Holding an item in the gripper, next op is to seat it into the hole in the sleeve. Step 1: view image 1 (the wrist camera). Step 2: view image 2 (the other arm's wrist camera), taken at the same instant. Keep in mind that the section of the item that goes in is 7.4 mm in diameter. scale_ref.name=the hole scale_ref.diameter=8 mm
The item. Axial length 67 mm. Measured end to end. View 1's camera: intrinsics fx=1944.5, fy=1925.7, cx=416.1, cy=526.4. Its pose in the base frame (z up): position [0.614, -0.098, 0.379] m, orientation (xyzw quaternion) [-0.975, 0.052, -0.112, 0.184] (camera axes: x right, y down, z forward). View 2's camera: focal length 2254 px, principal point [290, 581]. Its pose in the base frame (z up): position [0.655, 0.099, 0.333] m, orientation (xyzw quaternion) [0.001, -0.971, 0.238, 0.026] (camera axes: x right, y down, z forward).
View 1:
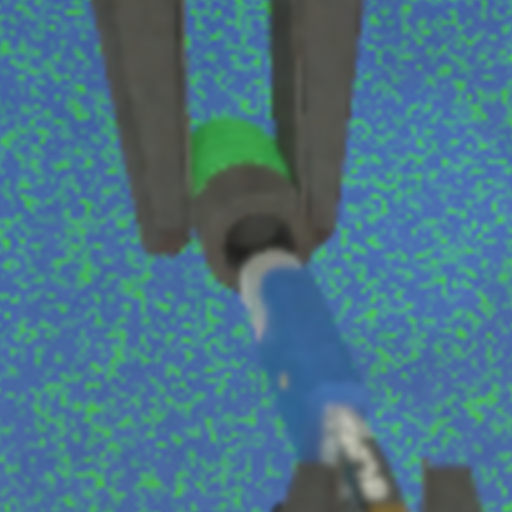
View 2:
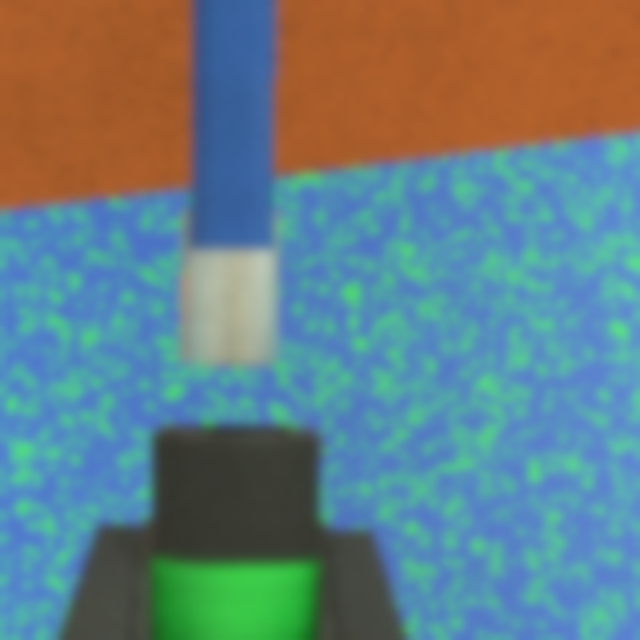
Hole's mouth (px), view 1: [259, 246]
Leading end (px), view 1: [271, 279]
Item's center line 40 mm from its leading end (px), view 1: [345, 460]
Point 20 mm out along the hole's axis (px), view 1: [291, 326]
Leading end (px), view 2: [229, 363]
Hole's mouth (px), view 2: [237, 429]
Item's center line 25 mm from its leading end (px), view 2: [234, 23]
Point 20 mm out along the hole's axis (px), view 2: [242, 157]
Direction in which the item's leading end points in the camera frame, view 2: [-0.02, 0.99, 0.14]
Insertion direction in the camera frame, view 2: [-0.02, 0.99, 0.14]
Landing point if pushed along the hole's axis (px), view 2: [228, 427]
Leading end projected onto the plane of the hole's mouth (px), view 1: [264, 261]

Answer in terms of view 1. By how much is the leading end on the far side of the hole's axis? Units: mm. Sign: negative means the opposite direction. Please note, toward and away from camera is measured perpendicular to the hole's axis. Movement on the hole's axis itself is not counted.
2.0

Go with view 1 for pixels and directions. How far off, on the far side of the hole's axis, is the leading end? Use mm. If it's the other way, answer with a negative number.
2.0

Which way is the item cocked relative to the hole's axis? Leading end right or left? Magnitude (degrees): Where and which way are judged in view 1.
0°

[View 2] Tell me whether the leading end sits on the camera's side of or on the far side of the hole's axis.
Far side

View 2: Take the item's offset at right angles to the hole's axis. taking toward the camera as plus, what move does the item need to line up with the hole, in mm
+1.9 mm

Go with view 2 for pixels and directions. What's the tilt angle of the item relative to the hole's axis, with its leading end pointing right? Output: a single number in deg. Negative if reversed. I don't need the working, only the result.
0
